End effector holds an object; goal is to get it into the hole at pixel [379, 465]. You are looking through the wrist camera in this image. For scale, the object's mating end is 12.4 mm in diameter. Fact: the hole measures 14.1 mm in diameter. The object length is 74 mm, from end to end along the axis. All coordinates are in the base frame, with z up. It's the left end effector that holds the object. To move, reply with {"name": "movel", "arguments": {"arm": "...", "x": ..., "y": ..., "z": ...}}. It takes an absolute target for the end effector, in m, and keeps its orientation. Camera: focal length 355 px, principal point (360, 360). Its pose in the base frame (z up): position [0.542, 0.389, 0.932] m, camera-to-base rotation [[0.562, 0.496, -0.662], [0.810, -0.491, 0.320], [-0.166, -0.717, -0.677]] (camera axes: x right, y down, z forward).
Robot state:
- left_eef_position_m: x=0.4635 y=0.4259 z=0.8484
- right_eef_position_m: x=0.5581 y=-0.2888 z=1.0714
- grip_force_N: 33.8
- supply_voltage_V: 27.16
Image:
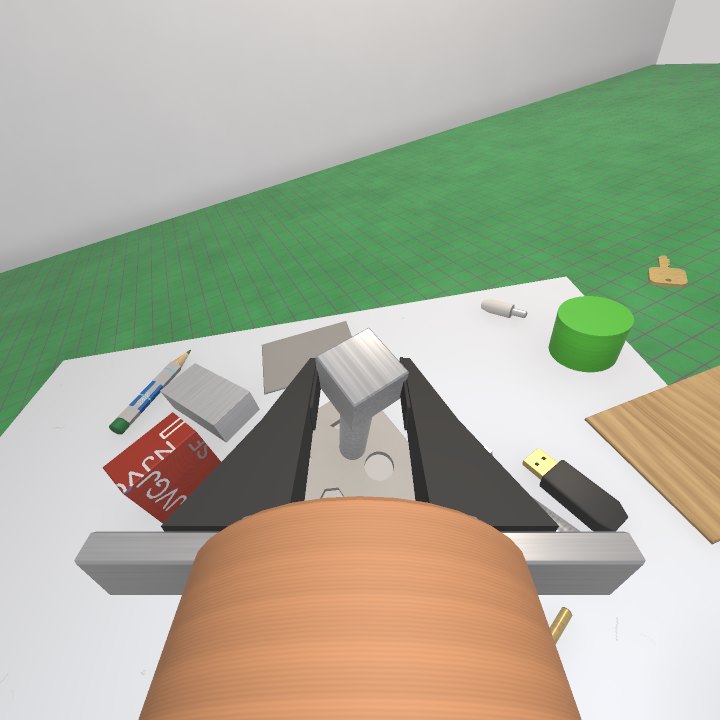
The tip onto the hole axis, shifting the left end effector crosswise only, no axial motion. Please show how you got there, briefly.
Now at x=0.4635 y=0.4259 z=0.8484
Move by x=0.0120 y=0.0067 z=-0.0036
x: 0.4635 + 0.0120 = 0.4755
y: 0.4259 + 0.0067 = 0.4326
z: 0.8484 - 0.0036 = 0.8448
Answer: {"name": "movel", "arguments": {"arm": "left", "x": 0.4755, "y": 0.4326, "z": 0.8448}}

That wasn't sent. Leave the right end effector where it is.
{"name": "movel", "arguments": {"arm": "right", "x": 0.5581, "y": -0.2888, "z": 1.0714}}

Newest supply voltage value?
27.16 V
